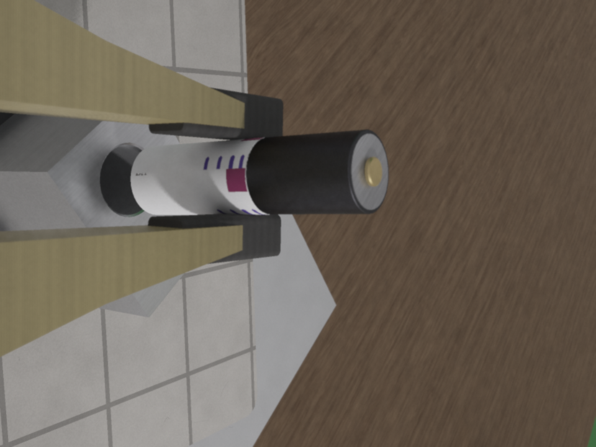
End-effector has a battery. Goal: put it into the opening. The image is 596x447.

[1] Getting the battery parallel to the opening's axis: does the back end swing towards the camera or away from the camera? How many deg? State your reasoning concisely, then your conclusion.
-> If it were straight, the battery would be seen about 43° from end-on
It's seen about 45° from end-on
Its back end leans 45 - 43 = 2° away from the camera, so its tip points towards the camera
Answer: towards, 2 degrees
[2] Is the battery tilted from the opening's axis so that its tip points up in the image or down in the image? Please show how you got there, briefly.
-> Tip at (155, 180)
50 mm back along its center line: (312, 174)
If it were straight, that would be at (308, 184)
The difference has a component of 10.3 px up in the image
At about 4.41 px/mm, that's 10.3 / 4.41 = 2.3 mm
Its back end leans asin(2.3 / 50) = 3° that way, so its tip points down in the image
Answer: down
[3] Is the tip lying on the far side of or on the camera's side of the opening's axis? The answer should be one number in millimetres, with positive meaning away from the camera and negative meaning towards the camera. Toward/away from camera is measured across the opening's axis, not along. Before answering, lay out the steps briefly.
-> Tip at (155, 180), opening at (129, 180)
Gap along the axis ≈ 9.1 mm
Pushed straight in, it lands at (132, 179)
Its miss has a component of 2.8 px away from the camera
Scale that way ≈ 2.83 px/mm
Offset = 2.8 / 2.83 = 1.0 mm
Answer: 1.0
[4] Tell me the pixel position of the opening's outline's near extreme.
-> (101, 179)
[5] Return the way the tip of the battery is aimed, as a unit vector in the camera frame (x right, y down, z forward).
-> [-0.83, 0.00, 0.56]
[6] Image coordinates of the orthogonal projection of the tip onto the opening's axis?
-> (152, 180)
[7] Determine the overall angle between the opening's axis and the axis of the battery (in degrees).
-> 3 degrees
